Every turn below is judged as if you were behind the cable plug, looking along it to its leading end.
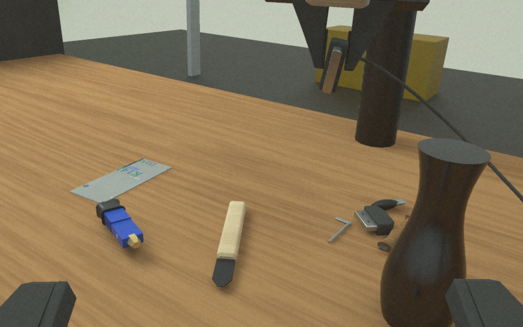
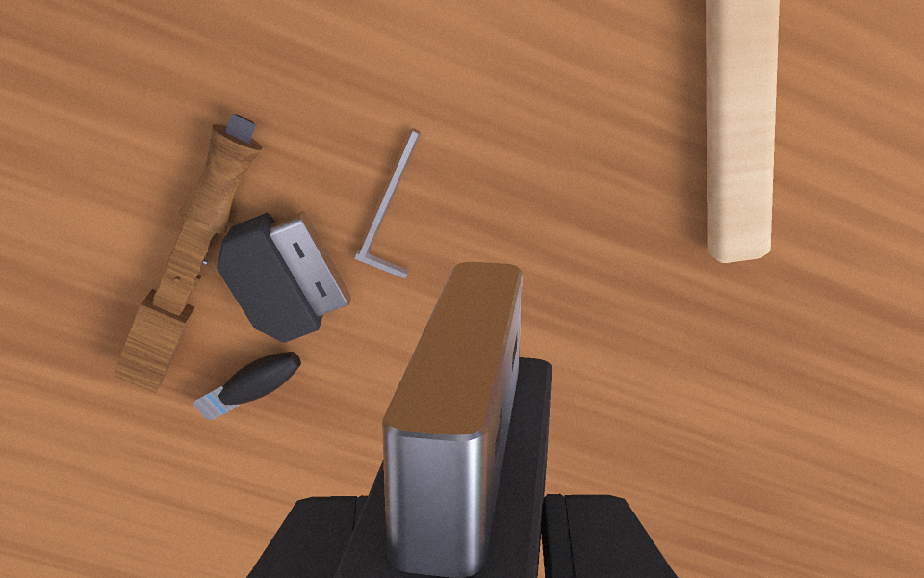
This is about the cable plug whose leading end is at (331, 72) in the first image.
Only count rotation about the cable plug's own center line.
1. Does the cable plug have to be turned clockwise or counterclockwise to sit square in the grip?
Clockwise
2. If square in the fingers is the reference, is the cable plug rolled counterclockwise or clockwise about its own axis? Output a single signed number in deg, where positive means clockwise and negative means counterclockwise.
-9
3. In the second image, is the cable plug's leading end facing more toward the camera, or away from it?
Toward
